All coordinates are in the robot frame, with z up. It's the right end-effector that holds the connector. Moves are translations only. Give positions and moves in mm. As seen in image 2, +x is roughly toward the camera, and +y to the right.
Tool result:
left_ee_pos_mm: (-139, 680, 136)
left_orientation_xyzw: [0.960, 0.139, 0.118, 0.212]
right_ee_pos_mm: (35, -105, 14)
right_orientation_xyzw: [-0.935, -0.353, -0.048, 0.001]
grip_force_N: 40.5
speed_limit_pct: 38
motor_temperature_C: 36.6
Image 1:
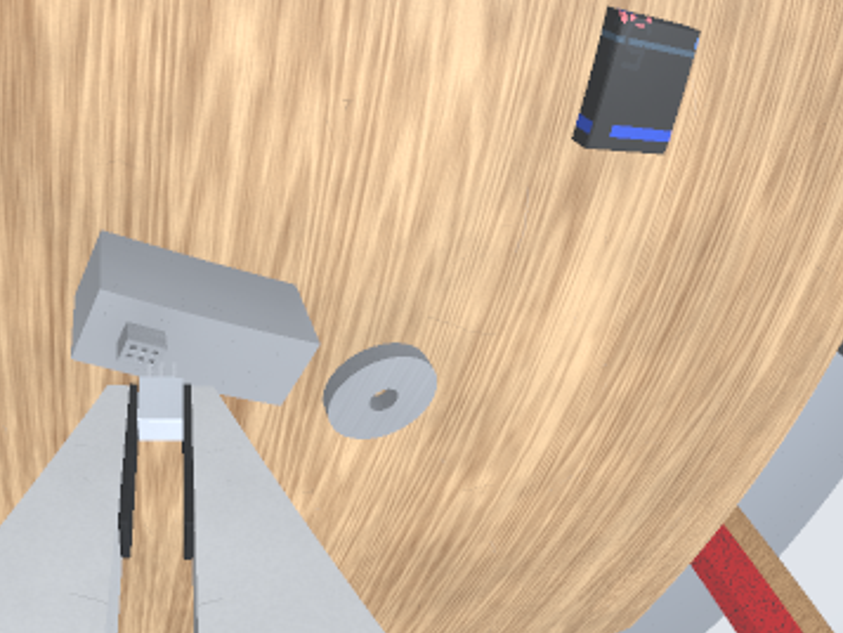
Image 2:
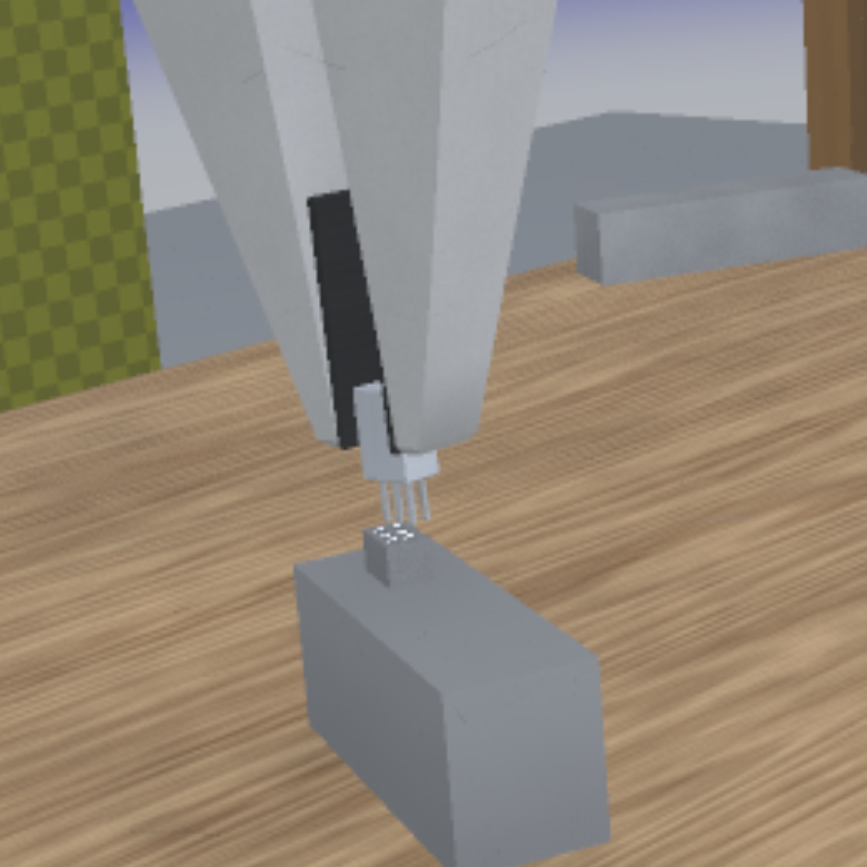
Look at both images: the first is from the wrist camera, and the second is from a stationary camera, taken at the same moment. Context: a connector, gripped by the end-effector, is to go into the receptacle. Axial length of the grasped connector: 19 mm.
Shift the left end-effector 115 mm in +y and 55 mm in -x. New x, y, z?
(-194, 795, 136)
